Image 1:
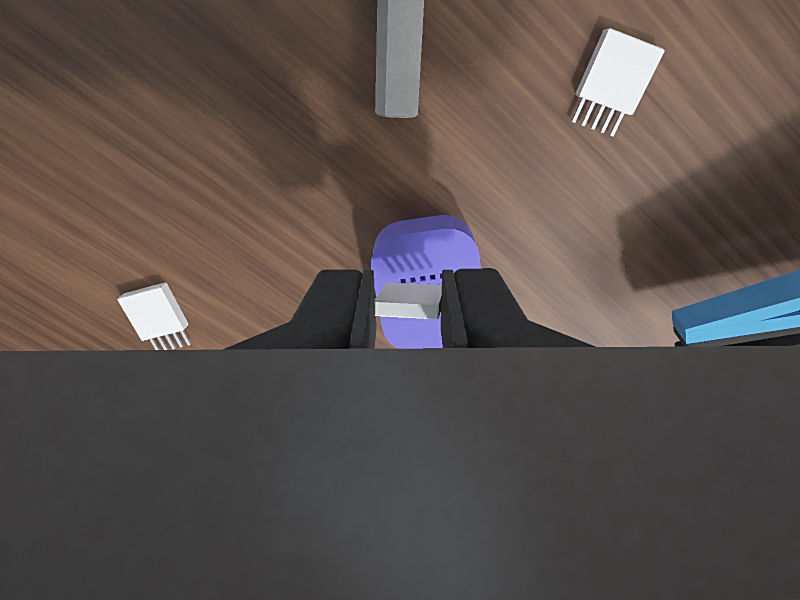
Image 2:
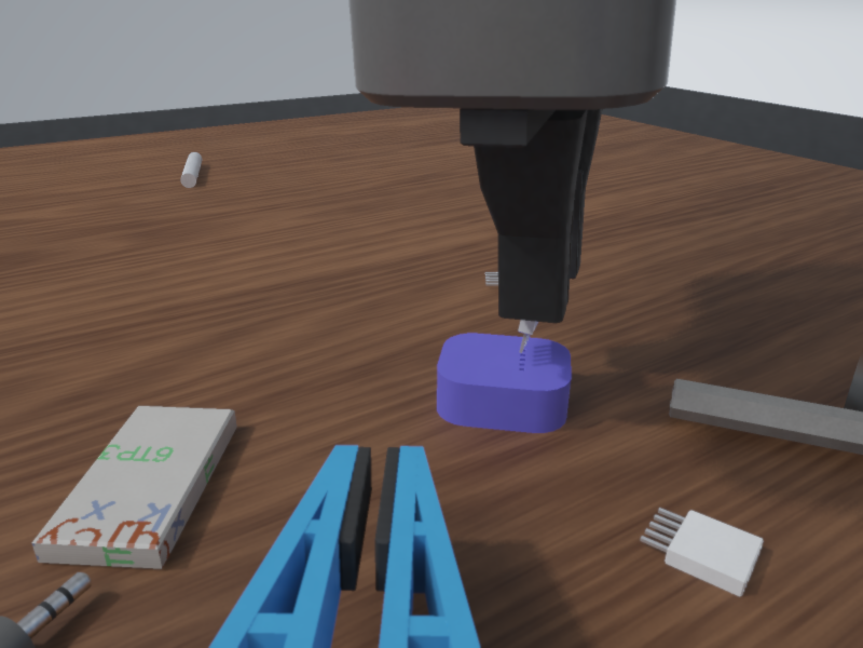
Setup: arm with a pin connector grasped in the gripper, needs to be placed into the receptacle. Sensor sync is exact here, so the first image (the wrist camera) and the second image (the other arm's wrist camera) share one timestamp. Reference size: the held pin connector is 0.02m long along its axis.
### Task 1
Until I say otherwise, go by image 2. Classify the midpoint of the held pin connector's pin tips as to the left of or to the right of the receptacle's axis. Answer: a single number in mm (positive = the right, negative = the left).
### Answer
0
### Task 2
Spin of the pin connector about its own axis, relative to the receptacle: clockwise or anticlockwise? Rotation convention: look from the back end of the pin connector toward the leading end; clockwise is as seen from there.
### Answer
clockwise
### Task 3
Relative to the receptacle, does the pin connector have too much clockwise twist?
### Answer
Yes.
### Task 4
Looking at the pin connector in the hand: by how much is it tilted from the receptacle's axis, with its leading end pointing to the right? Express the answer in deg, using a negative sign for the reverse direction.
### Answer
-9
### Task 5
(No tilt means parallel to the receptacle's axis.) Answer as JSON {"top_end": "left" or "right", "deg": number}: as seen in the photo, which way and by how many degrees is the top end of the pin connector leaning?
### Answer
{"top_end": "right", "deg": 9}
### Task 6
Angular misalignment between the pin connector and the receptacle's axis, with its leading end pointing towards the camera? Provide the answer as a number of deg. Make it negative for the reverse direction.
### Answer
8
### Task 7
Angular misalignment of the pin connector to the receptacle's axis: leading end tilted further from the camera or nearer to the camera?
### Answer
nearer
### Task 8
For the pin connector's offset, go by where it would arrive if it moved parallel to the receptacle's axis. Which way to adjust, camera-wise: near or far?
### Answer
Near.
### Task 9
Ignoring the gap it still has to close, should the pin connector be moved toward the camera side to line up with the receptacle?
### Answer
Yes
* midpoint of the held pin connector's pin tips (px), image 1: (418, 284)
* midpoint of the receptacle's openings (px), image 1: (422, 278)
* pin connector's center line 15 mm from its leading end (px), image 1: (409, 302)
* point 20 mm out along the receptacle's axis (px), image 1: (424, 314)
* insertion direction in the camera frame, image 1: [0.01, -0.44, 0.90]
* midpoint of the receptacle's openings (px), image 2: (522, 359)
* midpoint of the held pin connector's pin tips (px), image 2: (524, 346)
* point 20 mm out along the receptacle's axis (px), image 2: (528, 288)
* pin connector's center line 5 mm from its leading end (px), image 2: (528, 328)
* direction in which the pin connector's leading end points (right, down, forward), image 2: [-0.18, 0.92, 0.34]
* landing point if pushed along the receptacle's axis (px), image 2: (523, 357)
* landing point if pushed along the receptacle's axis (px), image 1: (418, 279)
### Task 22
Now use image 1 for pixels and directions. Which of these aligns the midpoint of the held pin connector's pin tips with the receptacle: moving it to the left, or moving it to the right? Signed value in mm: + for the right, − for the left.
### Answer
1
